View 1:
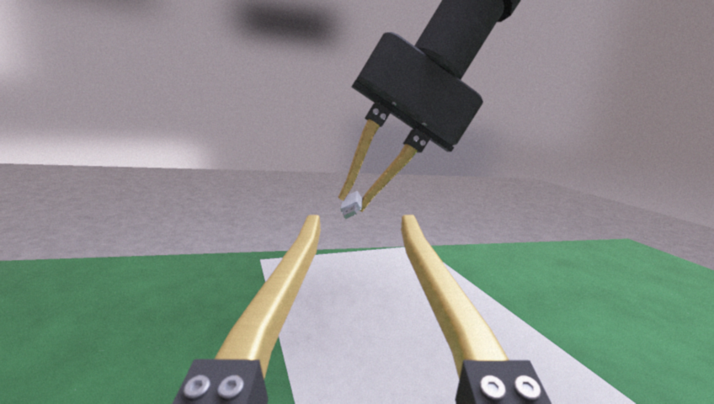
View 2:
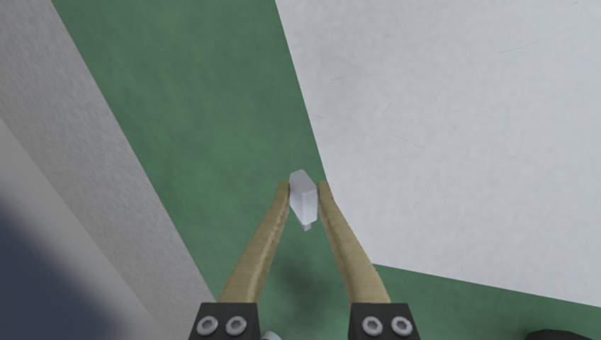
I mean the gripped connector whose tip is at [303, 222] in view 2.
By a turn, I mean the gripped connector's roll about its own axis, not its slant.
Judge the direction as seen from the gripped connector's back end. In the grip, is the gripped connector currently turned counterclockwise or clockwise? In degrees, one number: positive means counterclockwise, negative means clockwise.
29
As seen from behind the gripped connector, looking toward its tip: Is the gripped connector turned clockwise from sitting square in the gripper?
no
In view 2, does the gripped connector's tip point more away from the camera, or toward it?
away
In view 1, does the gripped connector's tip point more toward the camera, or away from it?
toward
